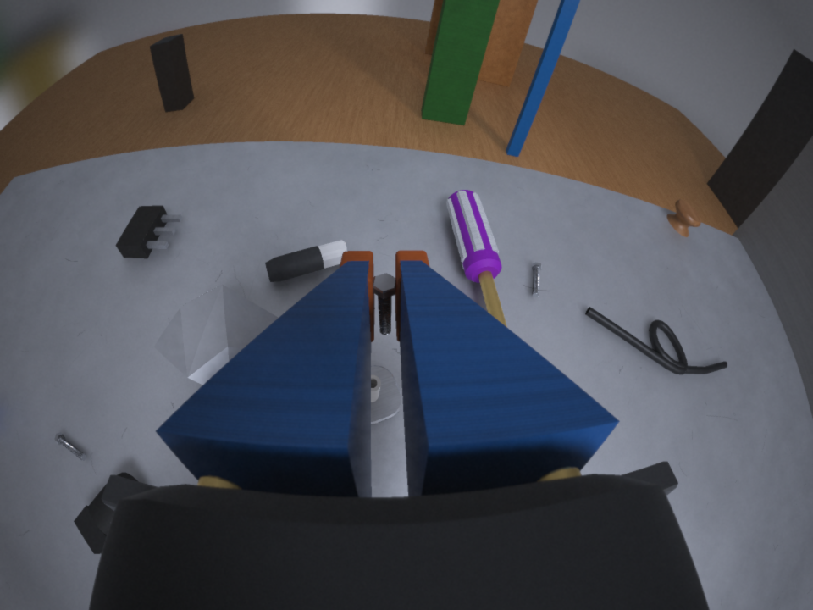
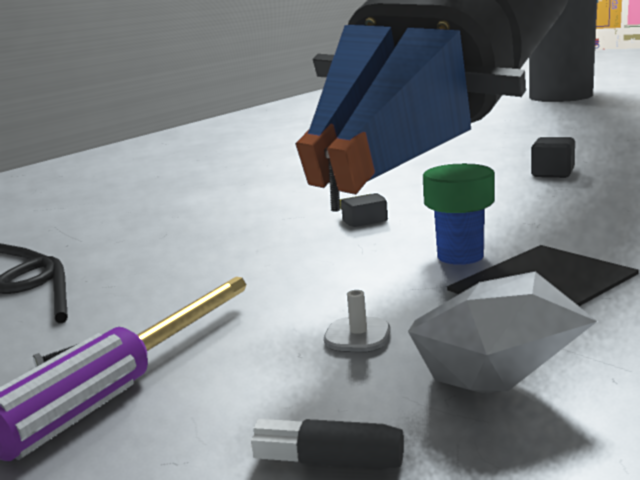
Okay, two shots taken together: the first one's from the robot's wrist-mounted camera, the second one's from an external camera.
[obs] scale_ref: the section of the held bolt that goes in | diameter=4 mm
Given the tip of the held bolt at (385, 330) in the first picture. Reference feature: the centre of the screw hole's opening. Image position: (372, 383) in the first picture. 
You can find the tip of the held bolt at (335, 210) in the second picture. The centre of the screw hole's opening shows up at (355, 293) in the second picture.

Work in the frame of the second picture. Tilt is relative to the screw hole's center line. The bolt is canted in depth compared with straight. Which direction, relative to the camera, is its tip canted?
Away from the camera

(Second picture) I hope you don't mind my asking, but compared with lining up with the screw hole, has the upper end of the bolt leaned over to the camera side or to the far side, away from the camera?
Camera side

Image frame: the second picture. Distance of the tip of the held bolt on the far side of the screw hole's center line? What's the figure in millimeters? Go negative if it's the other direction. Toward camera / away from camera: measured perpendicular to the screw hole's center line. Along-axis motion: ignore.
-3

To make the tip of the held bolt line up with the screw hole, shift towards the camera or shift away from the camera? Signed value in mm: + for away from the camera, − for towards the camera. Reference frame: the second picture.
3

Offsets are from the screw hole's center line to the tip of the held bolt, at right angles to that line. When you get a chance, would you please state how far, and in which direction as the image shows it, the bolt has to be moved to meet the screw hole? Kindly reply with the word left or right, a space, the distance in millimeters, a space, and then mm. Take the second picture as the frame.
right 5 mm

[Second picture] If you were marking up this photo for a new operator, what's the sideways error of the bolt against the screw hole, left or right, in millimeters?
Left, 5 mm
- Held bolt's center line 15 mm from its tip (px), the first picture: (384, 303)
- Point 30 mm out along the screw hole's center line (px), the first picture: (375, 354)
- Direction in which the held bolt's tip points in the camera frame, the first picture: [-0.06, 0.57, 0.82]
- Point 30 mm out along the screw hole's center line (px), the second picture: (350, 224)
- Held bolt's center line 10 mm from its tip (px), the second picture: (334, 186)
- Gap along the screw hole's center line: 37 mm
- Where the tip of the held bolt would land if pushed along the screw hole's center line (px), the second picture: (342, 297)
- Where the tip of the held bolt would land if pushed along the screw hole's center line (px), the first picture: (378, 371)

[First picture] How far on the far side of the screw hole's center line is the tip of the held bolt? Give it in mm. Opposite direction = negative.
6

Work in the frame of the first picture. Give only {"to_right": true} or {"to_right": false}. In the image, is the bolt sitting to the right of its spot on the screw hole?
{"to_right": true}

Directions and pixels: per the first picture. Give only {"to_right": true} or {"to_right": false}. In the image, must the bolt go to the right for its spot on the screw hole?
{"to_right": false}
